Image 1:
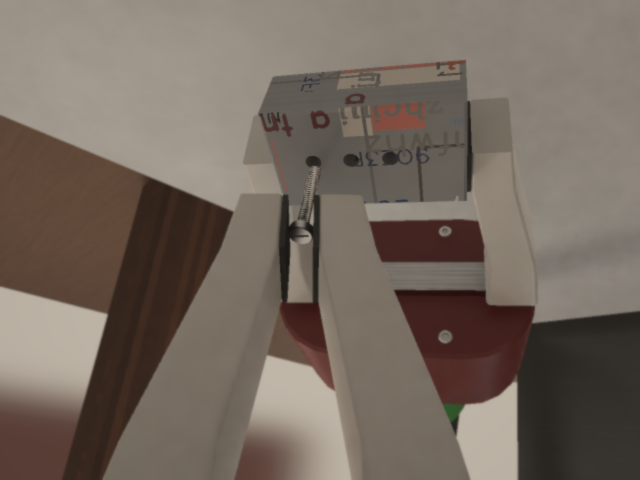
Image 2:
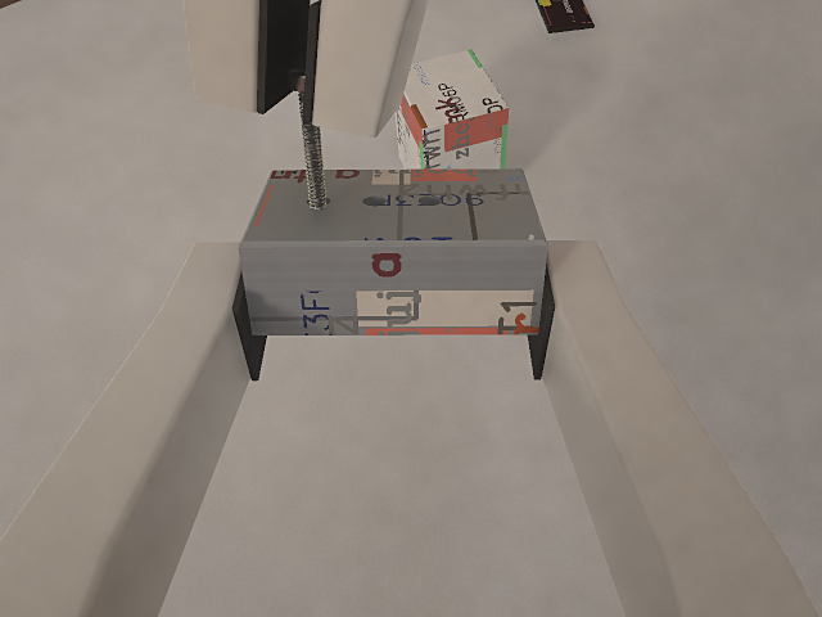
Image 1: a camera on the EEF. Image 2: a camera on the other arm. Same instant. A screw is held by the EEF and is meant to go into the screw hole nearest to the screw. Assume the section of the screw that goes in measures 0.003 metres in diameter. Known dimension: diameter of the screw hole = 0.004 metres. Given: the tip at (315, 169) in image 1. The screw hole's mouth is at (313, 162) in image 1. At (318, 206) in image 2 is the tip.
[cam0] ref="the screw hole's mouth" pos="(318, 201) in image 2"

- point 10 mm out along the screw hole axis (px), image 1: (306, 188)
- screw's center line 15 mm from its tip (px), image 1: (305, 212)
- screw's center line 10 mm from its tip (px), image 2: (312, 149)
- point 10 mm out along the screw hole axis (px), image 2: (313, 144)
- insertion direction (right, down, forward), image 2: [0.01, 0.83, 0.55]
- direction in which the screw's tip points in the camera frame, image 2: [0.01, 0.82, 0.58]
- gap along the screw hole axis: 0.2 mm
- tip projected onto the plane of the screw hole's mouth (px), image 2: (318, 207)
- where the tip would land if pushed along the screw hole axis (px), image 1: (315, 169)
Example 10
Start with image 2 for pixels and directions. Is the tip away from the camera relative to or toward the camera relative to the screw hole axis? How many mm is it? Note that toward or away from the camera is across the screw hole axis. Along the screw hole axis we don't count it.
2.3 mm toward
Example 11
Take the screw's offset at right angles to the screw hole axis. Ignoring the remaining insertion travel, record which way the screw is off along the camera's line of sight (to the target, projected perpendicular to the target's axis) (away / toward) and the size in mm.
Toward, 2.3 mm
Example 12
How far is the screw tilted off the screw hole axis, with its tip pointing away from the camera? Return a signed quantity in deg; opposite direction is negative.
+2
